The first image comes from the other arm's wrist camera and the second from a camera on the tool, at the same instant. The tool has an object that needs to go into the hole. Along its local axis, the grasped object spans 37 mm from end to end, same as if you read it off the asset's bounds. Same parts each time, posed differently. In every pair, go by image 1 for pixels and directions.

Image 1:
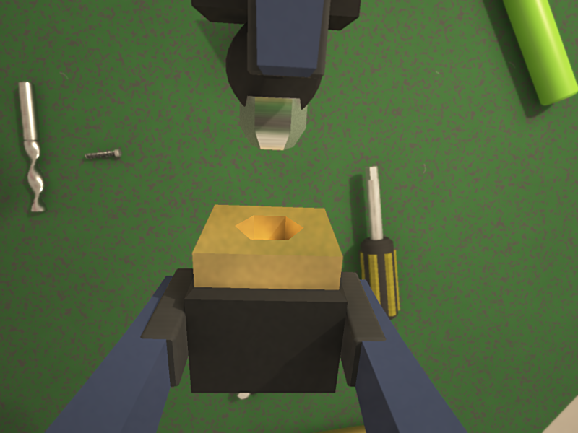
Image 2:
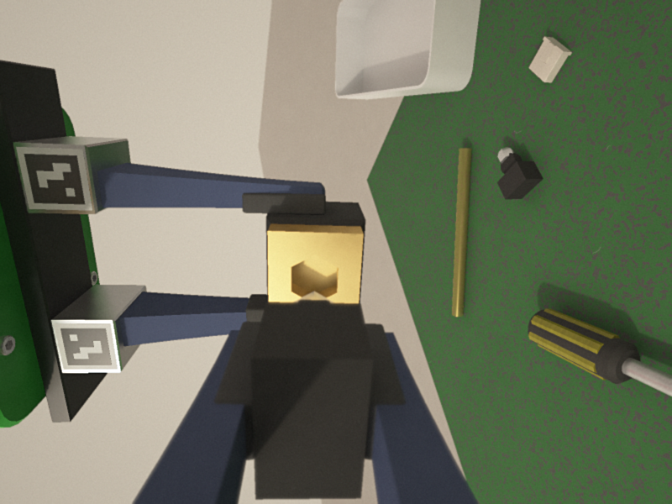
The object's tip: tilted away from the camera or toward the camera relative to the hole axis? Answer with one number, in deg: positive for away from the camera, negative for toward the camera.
0

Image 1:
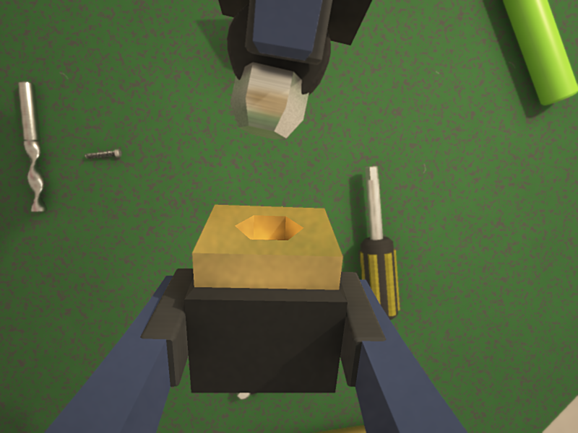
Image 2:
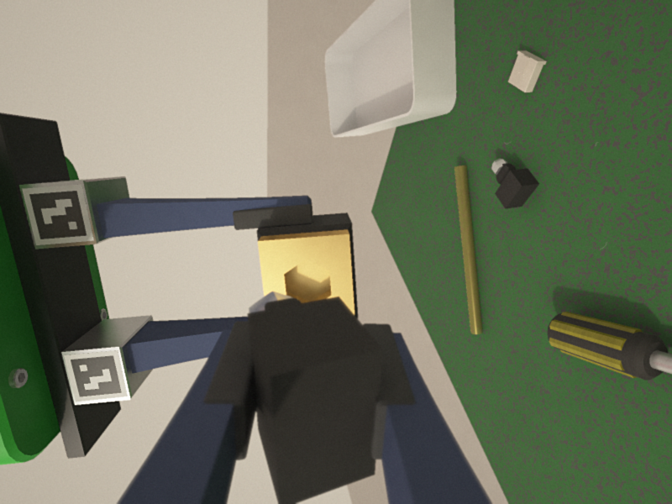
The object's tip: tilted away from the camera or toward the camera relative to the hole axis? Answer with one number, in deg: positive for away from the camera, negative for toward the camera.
-19
